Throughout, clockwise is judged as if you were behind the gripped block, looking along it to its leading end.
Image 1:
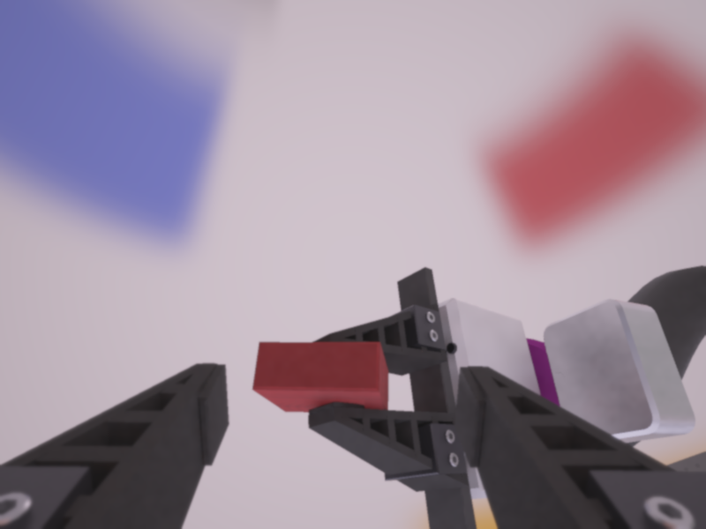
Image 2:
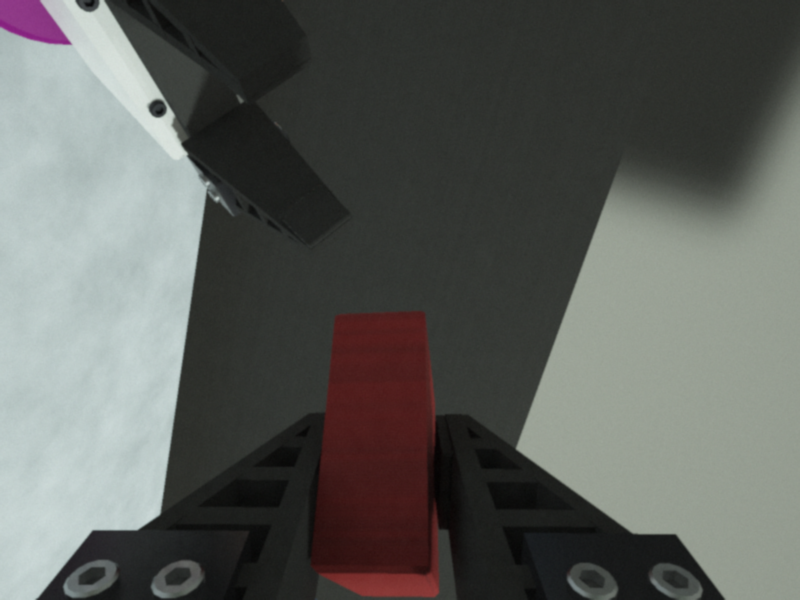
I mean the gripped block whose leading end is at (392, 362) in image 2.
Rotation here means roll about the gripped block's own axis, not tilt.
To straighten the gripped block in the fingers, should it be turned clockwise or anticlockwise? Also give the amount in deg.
7° clockwise

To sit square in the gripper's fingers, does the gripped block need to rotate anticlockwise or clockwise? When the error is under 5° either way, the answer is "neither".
clockwise
